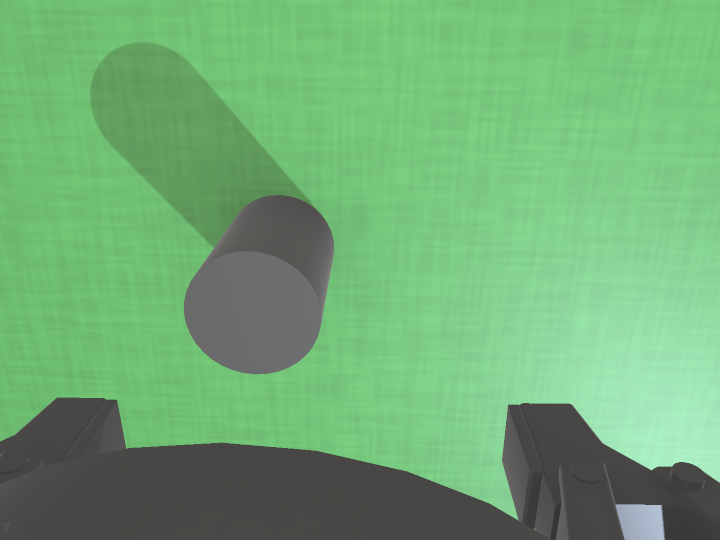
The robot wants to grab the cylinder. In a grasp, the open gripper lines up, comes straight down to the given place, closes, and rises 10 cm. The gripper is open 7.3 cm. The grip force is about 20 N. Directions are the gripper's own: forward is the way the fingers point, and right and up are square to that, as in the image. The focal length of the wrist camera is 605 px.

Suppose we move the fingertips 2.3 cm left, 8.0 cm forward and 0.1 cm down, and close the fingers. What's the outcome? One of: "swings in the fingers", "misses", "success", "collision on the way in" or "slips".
success

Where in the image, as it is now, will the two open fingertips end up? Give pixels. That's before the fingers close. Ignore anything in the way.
[149, 271] and [380, 272]

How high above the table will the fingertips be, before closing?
3.3 cm
